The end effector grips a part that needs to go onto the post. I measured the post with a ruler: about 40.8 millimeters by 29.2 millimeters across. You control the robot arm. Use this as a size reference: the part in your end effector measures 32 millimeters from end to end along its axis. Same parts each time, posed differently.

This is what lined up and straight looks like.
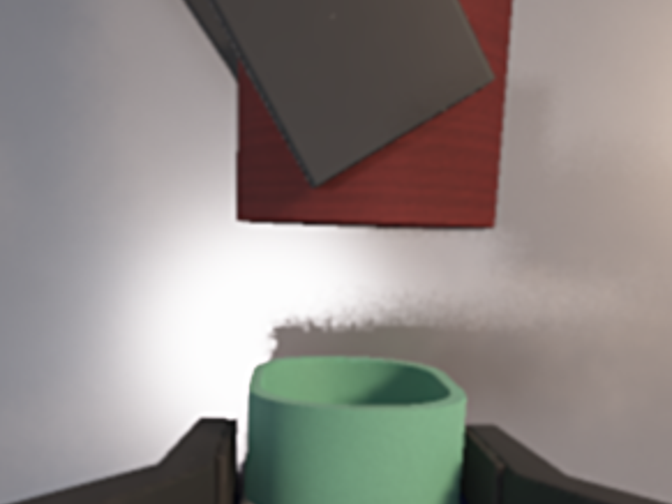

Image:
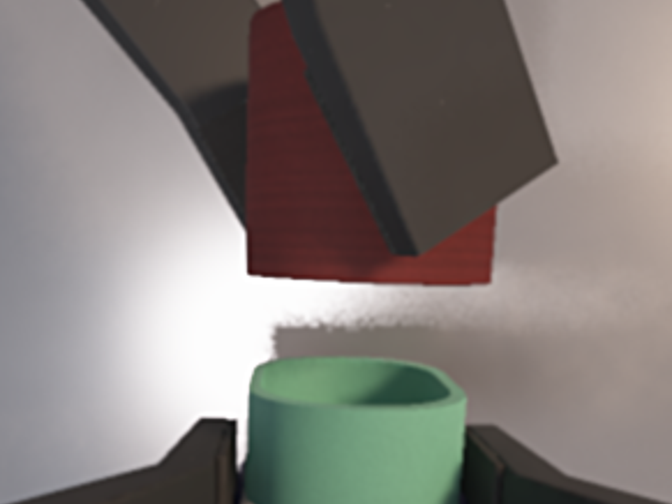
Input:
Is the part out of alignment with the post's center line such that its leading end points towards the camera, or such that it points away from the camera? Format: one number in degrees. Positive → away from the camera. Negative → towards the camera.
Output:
-1
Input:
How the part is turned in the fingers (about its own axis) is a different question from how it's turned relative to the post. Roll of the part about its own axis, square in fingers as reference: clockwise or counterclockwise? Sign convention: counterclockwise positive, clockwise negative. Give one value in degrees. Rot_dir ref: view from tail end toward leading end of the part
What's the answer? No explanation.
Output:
-19
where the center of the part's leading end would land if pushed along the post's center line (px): [355, 373]
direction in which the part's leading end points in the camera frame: [-0.03, 0.98, 0.18]

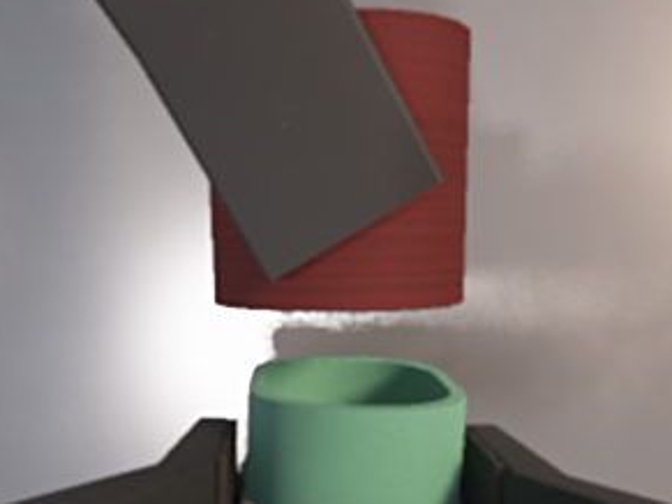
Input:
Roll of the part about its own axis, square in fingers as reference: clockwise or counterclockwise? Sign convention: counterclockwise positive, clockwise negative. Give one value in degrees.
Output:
0
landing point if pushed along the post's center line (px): [333, 377]
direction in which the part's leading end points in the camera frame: [0.02, 0.98, 0.19]
